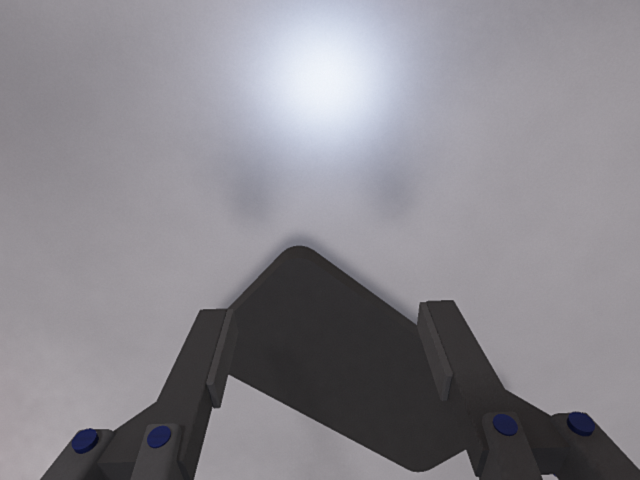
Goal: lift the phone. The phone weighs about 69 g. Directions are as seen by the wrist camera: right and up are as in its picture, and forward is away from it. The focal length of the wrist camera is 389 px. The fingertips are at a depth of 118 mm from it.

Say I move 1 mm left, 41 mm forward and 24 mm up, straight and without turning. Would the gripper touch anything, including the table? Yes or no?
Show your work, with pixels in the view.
Path of the gripper's tip: (326, 316) to (323, 237)
Height above the table: 36 mm to -12 mm
After 38 mm, a finger hits the table at (395, 258).
Answer: Yes

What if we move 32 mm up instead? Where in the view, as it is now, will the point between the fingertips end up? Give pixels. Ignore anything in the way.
(326, 212)

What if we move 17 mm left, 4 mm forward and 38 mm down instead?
(272, 437)

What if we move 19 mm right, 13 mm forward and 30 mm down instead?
(382, 397)

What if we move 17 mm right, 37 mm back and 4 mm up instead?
(413, 333)

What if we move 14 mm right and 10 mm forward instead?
(367, 310)
